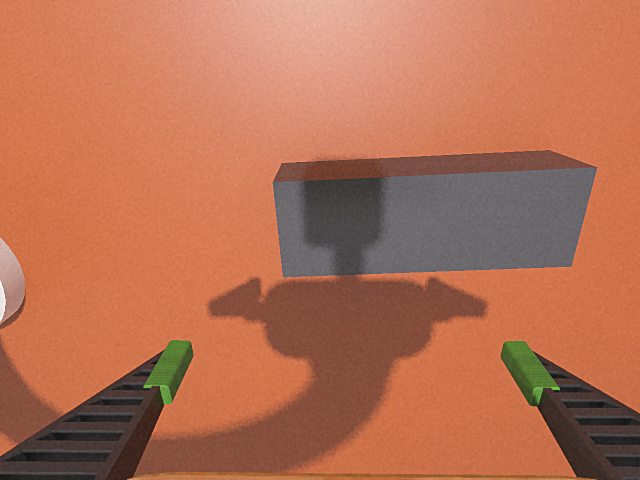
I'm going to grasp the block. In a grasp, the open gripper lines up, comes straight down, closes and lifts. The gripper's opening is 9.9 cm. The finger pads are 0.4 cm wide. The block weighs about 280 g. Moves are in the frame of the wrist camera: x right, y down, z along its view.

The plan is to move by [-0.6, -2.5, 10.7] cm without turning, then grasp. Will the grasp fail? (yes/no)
yes
